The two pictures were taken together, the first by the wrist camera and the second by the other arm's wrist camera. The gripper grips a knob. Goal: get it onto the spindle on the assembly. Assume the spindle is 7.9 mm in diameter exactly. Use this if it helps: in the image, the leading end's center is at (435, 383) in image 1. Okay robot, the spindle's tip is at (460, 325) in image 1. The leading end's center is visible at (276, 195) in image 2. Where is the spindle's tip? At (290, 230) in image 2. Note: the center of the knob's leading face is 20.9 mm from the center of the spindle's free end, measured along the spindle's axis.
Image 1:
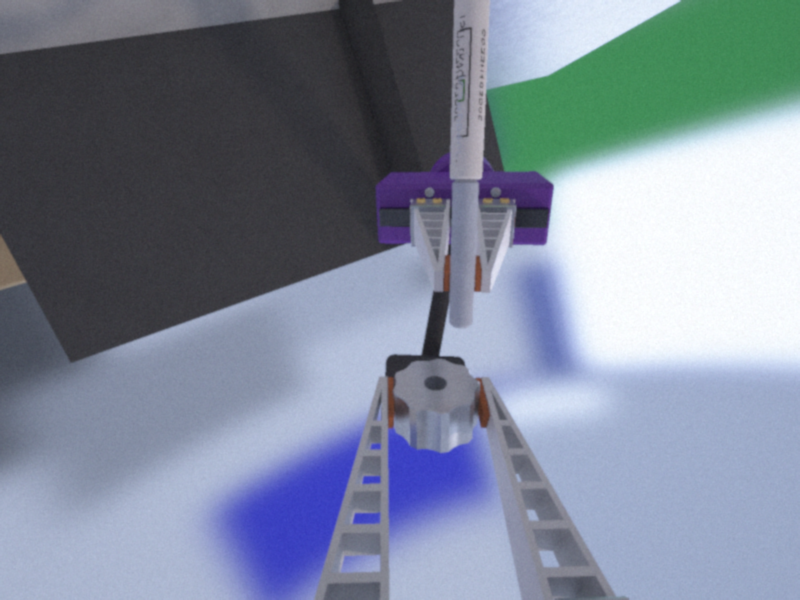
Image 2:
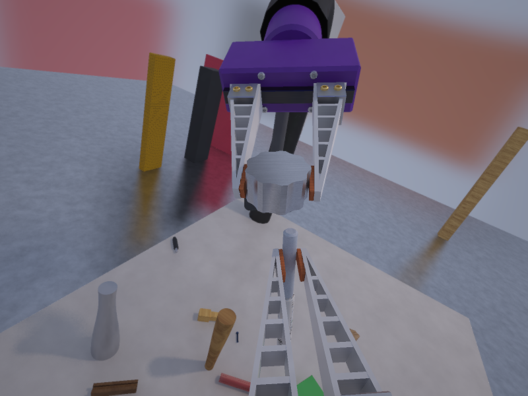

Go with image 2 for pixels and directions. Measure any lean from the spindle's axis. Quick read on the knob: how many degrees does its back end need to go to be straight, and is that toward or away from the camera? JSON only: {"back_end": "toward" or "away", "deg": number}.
{"back_end": "away", "deg": 11}
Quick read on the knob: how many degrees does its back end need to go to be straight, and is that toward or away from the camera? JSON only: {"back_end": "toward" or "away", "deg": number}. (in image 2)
{"back_end": "away", "deg": 11}
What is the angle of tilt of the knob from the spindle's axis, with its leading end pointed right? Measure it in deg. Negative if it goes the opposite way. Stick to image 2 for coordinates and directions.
-1
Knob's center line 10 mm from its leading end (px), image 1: (435, 405)
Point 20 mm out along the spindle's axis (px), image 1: (458, 380)
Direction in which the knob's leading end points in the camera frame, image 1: [-0.02, -0.90, -0.43]
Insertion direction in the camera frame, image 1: [0.00, -0.97, -0.25]
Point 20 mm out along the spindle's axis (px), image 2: (292, 197)
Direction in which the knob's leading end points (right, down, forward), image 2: [-0.02, 0.79, 0.61]
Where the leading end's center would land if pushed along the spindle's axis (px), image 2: (275, 229)
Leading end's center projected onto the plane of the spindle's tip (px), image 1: (436, 326)
